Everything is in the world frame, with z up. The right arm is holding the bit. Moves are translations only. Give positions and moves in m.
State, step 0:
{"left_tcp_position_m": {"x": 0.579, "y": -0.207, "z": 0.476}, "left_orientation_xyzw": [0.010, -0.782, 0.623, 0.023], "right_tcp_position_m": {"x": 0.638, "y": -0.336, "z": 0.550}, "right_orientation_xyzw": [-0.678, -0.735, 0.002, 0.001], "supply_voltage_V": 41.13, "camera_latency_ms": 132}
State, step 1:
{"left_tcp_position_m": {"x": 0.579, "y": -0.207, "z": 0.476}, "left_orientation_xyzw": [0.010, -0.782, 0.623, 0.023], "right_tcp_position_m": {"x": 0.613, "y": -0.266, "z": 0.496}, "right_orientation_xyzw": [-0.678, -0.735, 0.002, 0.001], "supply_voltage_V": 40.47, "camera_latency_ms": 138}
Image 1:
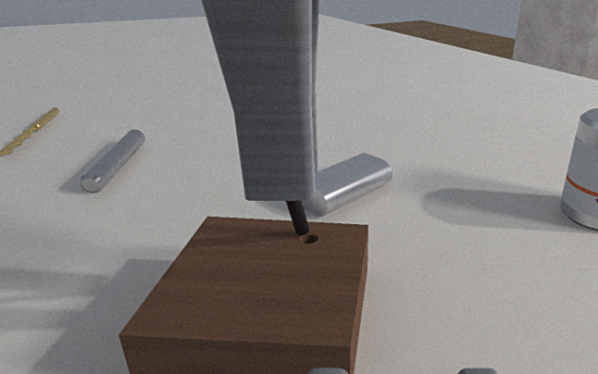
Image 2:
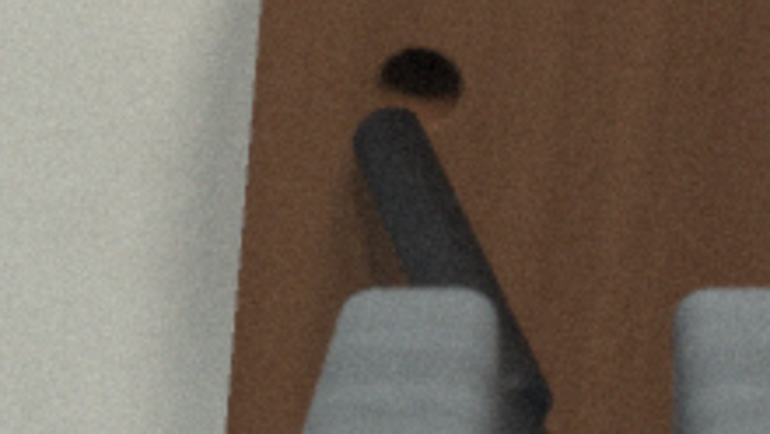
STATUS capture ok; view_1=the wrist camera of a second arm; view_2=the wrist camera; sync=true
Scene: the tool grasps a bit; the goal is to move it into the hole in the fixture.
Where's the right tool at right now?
{"x": 0.613, "y": -0.266, "z": 0.496}
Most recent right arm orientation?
[-0.678, -0.735, 0.002, 0.001]
